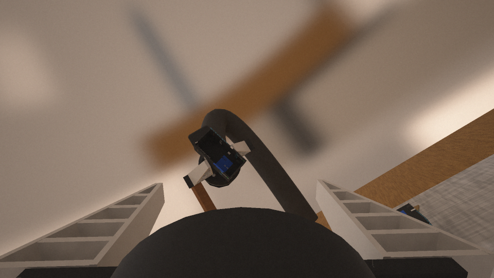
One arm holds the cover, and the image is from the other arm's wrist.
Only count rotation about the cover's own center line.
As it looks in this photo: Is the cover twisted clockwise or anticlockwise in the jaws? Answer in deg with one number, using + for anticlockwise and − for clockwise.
16
